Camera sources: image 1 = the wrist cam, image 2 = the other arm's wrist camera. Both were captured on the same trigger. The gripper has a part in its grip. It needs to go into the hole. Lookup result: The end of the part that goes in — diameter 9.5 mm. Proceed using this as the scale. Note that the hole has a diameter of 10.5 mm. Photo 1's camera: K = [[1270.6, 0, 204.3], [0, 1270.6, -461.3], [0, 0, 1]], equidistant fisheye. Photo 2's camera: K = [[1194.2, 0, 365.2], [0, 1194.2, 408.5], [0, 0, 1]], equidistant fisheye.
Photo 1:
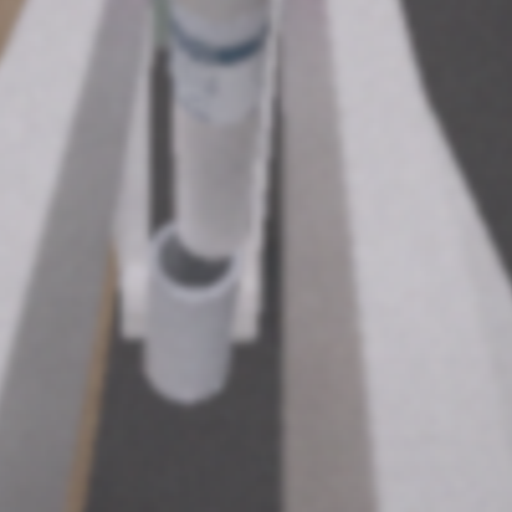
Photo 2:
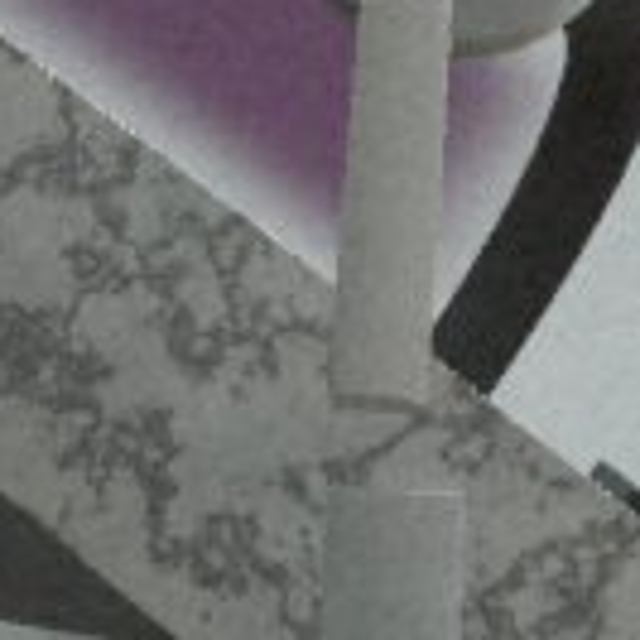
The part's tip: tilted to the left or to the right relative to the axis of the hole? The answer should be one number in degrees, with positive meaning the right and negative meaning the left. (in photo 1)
1

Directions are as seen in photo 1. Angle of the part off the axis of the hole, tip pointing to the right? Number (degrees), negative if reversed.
1

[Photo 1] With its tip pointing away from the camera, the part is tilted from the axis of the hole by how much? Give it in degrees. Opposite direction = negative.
7
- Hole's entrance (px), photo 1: (195, 257)
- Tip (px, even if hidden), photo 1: (213, 228)
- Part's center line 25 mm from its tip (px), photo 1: (216, 151)
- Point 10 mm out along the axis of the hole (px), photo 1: (198, 223)
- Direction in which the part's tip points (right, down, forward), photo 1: [-0.01, 0.80, 0.61]
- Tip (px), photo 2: (376, 404)
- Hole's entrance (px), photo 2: (394, 490)
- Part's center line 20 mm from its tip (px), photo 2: (391, 205)
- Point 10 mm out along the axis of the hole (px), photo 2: (398, 384)
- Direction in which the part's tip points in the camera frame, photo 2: [-0.08, 0.98, -0.20]
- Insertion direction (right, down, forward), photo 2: [-0.04, 1.00, -0.08]
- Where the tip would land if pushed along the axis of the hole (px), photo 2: (372, 489)
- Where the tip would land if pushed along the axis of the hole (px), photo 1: (210, 255)

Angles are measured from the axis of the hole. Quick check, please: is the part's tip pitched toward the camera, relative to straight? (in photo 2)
Yes

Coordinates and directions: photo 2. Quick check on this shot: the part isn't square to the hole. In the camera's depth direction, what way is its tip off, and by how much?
Toward the camera, 7°
